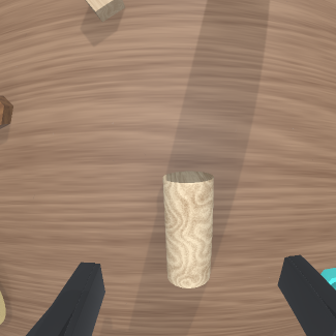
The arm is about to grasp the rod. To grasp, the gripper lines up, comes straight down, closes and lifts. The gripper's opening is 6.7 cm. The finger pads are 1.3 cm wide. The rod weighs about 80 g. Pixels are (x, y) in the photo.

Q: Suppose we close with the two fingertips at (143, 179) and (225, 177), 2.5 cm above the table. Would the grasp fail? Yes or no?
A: No
